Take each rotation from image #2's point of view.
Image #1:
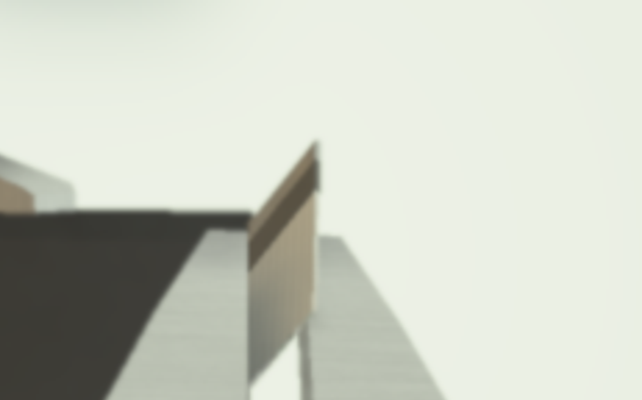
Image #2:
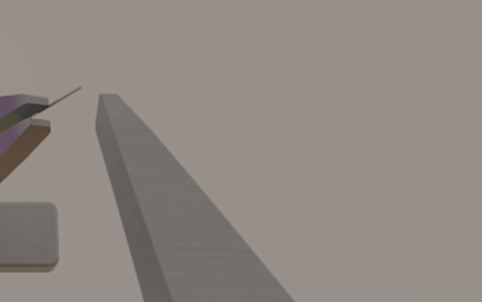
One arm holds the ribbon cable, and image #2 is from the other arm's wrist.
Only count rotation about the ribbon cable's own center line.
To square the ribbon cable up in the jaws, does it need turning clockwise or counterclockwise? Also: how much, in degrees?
clockwise, 32 degrees
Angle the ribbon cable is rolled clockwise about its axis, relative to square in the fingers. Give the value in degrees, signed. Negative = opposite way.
-32
